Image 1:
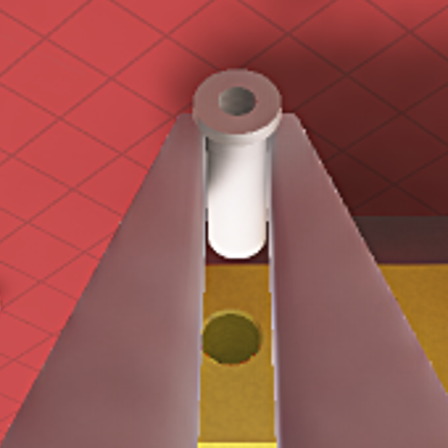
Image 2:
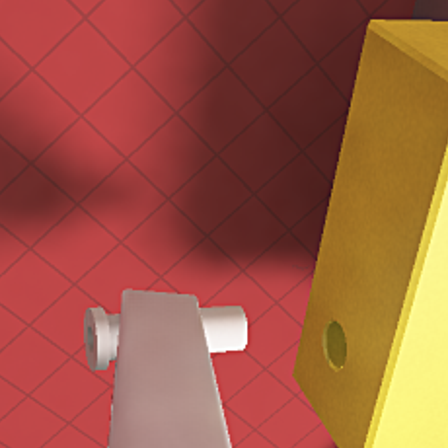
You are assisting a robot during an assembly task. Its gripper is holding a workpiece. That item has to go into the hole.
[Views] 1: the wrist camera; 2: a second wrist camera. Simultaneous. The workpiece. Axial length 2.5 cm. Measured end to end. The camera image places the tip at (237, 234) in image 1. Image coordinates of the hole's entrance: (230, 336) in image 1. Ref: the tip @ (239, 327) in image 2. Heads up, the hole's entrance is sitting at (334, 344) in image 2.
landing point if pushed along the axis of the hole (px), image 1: (237, 300)
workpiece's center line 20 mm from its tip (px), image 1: (237, 130)
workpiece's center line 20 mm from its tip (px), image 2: (121, 336)

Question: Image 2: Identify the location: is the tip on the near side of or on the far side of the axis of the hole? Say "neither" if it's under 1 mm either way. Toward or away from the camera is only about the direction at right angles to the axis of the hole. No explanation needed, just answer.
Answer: far side

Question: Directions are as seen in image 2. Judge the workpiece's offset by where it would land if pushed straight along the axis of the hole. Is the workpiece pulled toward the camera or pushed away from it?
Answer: pushed
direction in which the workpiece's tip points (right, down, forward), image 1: [0.00, 0.70, 0.71]
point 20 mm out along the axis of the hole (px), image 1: (230, 246)
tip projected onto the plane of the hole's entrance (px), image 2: (320, 321)

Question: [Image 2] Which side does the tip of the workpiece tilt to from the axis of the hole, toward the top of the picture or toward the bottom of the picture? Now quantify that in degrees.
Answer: 0 degrees
